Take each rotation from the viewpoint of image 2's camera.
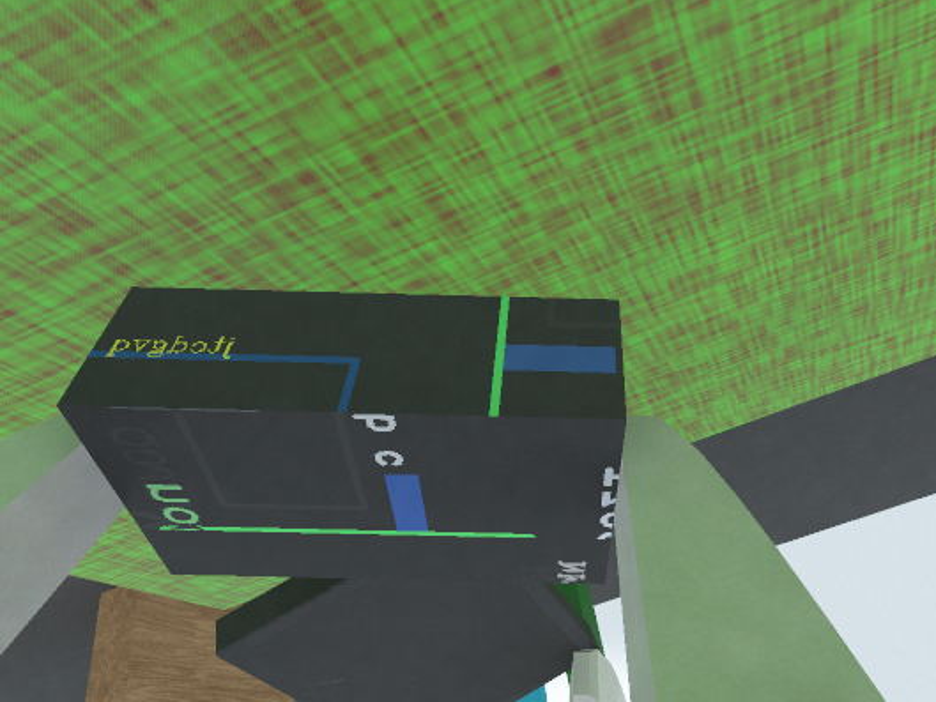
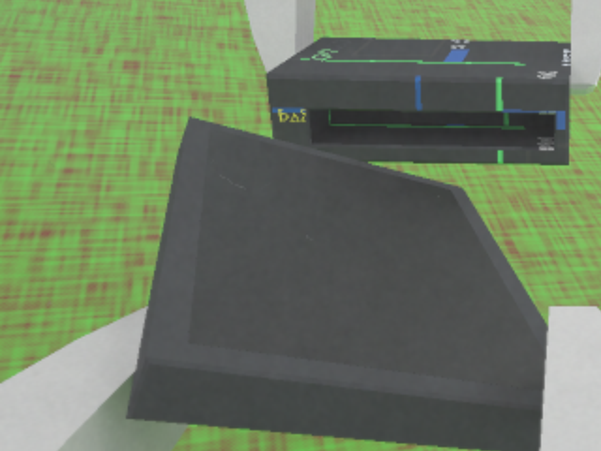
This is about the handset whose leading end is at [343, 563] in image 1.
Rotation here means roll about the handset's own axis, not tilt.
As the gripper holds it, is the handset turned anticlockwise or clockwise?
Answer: Clockwise
